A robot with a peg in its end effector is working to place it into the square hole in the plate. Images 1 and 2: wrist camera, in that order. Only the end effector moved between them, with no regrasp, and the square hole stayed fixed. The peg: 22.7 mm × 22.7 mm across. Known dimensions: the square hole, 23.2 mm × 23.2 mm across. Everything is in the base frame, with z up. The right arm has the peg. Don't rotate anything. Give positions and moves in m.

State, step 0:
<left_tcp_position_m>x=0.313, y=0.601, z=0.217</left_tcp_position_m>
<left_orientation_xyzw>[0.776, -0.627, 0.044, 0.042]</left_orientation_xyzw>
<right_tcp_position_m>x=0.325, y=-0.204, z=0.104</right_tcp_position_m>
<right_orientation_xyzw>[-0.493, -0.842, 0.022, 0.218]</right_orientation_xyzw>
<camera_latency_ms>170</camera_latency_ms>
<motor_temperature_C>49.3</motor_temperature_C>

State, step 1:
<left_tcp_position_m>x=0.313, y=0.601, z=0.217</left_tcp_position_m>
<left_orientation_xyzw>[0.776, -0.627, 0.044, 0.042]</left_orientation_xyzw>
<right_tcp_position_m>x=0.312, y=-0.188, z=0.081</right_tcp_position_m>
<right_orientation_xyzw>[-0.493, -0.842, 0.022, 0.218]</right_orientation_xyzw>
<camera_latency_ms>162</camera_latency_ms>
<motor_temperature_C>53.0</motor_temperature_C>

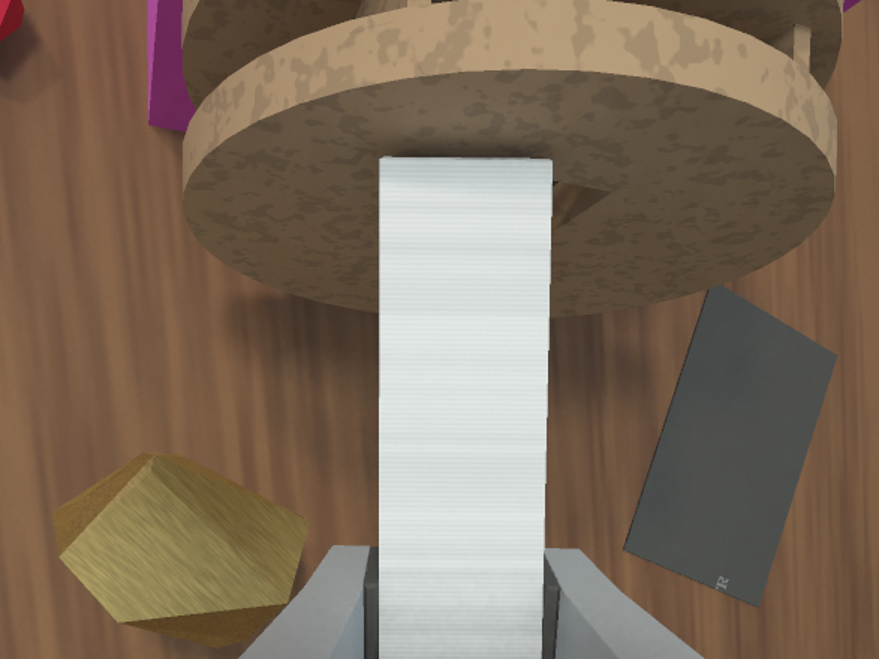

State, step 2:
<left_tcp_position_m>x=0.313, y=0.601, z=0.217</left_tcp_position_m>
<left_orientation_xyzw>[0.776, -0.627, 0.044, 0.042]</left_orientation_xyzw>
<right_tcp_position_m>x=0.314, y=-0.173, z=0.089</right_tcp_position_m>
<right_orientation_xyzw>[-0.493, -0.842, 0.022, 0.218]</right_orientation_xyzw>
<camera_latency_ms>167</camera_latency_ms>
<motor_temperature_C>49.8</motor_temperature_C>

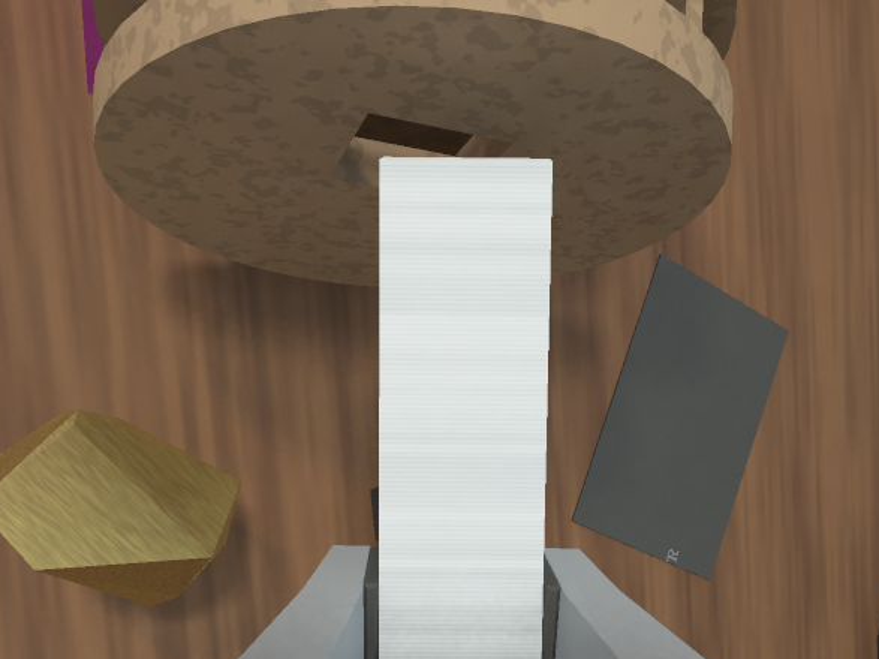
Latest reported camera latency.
167 ms
